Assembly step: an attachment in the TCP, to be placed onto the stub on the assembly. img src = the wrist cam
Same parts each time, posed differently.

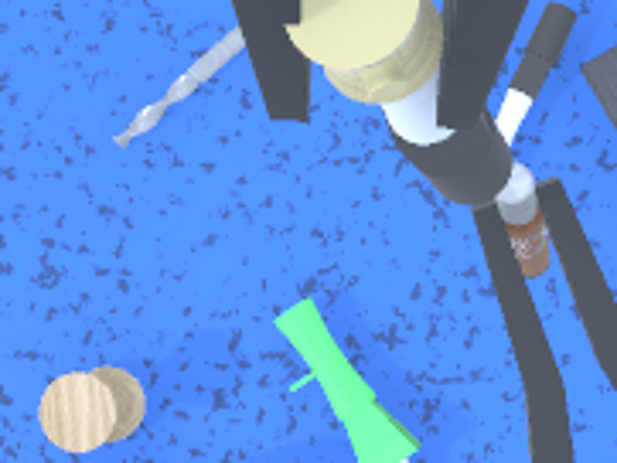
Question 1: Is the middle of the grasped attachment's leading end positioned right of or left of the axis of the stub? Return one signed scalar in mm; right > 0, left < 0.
-5
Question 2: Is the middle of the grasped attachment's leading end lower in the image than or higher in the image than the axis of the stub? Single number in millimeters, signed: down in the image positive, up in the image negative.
0
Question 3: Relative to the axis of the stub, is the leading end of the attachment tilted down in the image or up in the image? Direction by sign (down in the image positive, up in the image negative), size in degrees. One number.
+1
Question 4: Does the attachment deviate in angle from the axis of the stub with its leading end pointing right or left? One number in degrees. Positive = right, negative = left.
+5
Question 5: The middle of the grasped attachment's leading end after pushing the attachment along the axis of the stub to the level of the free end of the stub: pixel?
[477, 180]
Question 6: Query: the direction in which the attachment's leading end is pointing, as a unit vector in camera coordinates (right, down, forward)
[0.24, 0.14, 0.96]

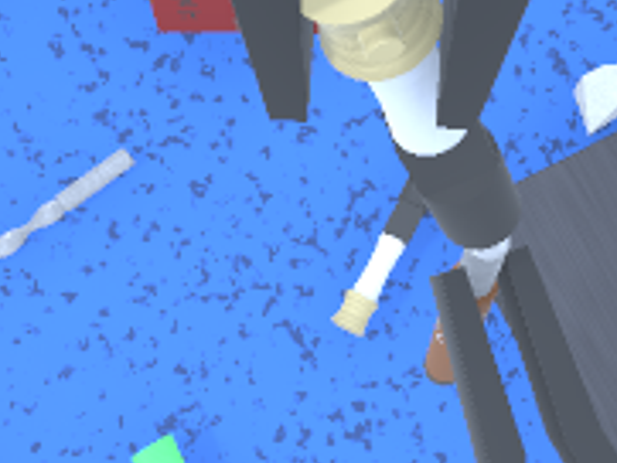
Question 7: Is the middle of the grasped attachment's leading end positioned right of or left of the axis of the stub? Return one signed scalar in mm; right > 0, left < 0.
-3
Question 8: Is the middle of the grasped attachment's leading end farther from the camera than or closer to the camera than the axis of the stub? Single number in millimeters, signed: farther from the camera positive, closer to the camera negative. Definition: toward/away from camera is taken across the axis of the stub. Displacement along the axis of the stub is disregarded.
-1
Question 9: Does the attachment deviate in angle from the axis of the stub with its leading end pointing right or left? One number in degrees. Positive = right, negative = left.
+15
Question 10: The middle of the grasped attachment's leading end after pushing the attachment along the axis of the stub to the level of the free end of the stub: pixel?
[470, 239]
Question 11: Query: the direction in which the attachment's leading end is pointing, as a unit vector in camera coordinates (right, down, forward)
[0.26, 0.29, 0.92]

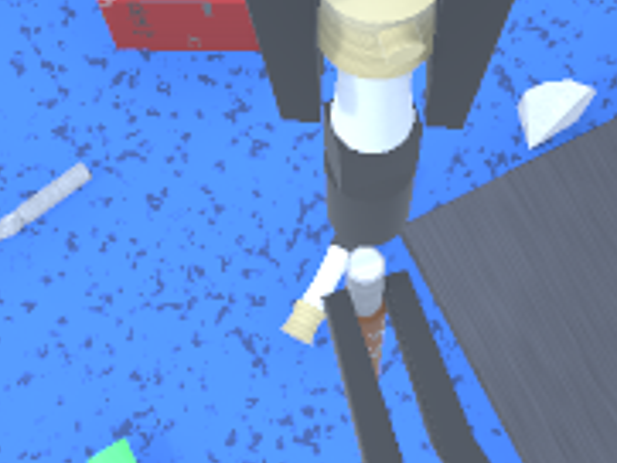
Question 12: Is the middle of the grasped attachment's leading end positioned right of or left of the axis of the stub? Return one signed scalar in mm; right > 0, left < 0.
0
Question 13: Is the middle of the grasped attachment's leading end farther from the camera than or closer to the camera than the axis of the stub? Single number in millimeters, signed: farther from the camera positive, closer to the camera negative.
0
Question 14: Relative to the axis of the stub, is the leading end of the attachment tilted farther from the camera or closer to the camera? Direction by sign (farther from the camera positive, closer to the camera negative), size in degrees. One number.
0
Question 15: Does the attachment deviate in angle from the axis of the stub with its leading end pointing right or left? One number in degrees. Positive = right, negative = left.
0
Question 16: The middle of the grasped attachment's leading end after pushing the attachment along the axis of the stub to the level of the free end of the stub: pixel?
[365, 263]
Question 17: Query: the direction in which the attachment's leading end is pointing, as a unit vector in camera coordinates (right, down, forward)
[-0.01, 0.28, 0.96]

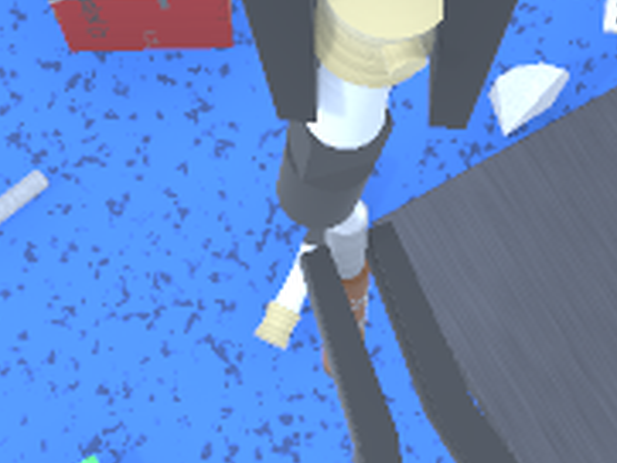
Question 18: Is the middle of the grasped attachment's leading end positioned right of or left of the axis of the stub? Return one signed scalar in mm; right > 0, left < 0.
-4
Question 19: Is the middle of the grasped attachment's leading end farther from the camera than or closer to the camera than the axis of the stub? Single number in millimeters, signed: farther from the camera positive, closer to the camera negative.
0
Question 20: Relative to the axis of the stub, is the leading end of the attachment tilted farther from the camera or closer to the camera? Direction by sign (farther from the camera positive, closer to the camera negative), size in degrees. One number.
+5
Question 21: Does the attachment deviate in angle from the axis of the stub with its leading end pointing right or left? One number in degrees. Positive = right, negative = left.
-6
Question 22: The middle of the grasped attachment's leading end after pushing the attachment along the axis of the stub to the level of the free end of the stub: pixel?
[318, 211]
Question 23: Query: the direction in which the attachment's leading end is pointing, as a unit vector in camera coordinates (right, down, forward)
[-0.13, 0.23, 0.97]

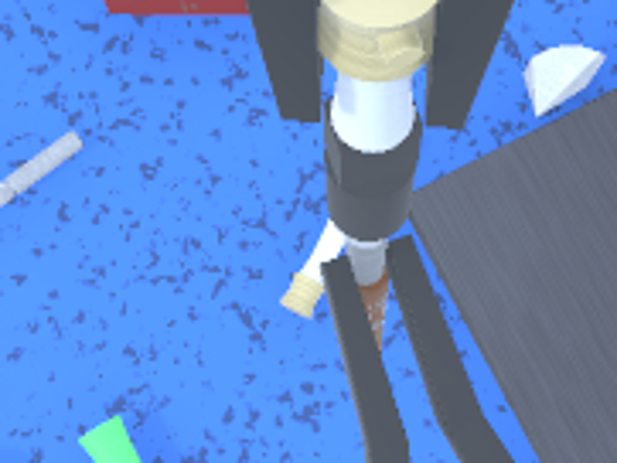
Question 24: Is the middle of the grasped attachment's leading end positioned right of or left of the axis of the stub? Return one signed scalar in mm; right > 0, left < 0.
0
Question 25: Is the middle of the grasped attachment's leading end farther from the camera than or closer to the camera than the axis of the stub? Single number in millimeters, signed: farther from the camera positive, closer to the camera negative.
0
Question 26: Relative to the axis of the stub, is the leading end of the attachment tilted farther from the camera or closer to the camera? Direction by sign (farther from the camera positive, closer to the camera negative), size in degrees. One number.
0
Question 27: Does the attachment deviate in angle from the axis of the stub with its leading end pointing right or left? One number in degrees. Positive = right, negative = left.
0
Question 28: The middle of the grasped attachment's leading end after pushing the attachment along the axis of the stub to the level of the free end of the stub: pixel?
[367, 228]
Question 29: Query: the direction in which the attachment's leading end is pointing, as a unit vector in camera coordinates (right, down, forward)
[-0.01, 0.27, 0.96]

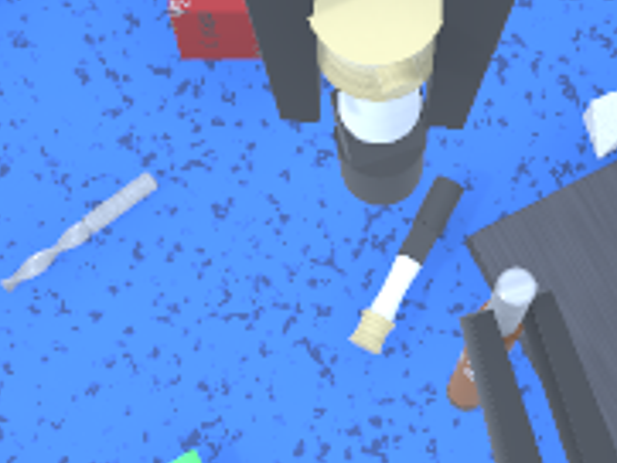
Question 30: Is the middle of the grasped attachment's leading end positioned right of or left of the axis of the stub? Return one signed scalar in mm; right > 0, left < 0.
-23
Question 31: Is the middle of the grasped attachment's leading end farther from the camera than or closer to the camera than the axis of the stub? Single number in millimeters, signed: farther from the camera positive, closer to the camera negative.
+3
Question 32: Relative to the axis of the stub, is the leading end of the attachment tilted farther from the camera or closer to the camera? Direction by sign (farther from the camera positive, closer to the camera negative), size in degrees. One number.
+8
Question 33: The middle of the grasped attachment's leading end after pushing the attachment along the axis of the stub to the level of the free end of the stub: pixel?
[377, 227]
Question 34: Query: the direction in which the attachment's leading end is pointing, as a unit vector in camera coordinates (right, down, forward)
[0.02, 0.14, 0.99]

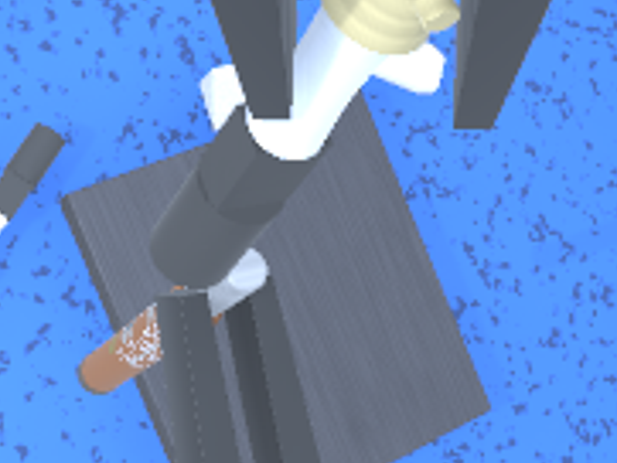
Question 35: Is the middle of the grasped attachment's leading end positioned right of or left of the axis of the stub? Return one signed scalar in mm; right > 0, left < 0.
-9
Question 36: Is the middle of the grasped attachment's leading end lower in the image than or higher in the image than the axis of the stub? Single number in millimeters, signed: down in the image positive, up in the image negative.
-1
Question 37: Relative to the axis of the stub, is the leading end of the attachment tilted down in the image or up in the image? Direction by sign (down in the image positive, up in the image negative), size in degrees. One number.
+12
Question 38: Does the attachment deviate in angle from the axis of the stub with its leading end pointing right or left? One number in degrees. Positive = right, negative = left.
-3
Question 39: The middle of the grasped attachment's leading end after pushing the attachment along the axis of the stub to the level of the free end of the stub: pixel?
[183, 257]
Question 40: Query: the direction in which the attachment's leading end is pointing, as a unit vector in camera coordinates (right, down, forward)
[-0.43, 0.43, 0.79]

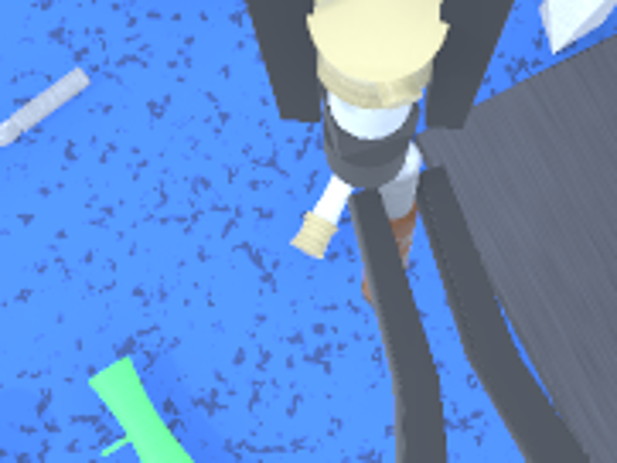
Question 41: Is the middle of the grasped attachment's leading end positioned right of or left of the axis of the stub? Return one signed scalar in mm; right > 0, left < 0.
-5
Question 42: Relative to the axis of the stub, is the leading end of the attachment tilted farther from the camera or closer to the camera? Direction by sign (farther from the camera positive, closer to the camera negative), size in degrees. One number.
+8
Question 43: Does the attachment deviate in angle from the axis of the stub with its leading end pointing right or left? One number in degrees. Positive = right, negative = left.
-1
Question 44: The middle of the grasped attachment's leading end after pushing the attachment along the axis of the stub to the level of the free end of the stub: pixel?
[365, 157]
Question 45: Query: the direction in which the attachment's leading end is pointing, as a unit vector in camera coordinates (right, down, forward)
[-0.01, 0.09, 1.00]
